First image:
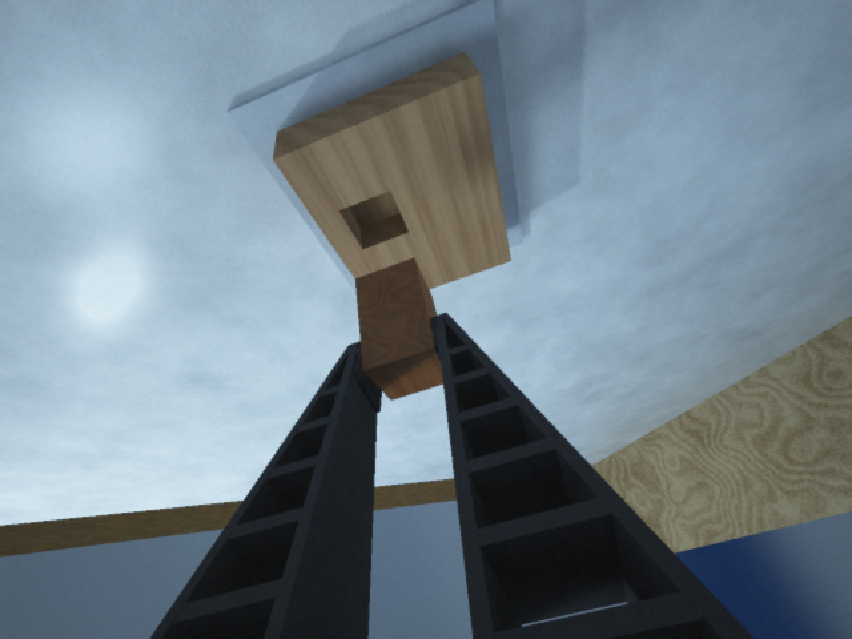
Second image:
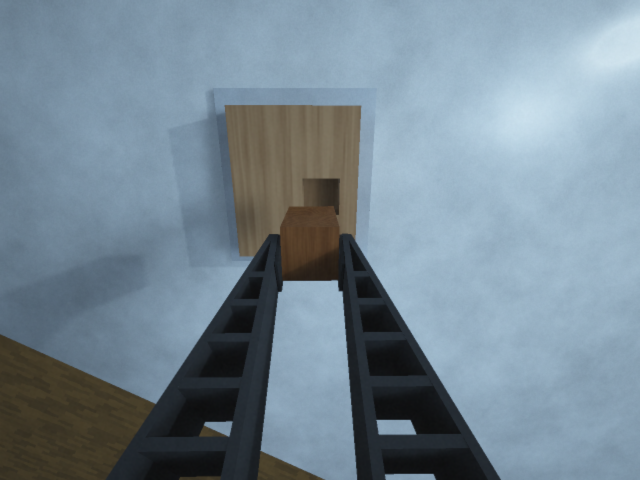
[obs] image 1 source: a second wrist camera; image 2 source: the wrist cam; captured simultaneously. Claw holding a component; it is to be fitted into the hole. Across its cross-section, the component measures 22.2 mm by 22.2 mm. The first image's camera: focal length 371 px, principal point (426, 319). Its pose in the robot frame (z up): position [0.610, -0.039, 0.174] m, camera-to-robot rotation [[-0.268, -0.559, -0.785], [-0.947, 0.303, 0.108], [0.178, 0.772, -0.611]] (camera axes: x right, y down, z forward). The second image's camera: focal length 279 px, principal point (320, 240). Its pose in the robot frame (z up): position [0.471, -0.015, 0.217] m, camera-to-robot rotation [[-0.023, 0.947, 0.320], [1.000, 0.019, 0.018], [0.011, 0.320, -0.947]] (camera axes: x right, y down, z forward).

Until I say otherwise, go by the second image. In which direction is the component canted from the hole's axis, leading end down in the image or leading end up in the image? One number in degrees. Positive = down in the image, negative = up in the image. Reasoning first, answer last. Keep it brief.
Leading end at (311, 227)
30 mm back along its center line: (310, 247)
If it were straight, that would be at (310, 247)
The difference has a component of 0.0 px down in the image
At about 2.27 px/mm, that's 0.0 / 2.27 = 0.0 mm
Its rear end leans asin(0.0 / 30) = 0° that way
So: 0
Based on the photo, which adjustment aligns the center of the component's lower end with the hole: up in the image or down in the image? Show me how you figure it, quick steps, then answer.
Leading end at (311, 227), hole at (321, 197)
Gap along the axis ≈ 51.5 mm
Pushed straight in, it lands at (312, 206)
Its miss has a component of 9.7 px down in the image
Scale that way ≈ 1.44 px/mm
Offset = 9.7 / 1.44 = 6.7 mm
So: Up
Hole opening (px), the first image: (375, 221)
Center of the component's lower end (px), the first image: (395, 287)
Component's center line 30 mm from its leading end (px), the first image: (407, 355)
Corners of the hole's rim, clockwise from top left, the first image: (338, 210), (390, 190), (409, 232), (362, 249)
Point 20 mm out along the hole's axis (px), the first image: (380, 249)
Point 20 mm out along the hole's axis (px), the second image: (321, 202)
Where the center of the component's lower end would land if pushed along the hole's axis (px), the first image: (381, 206)
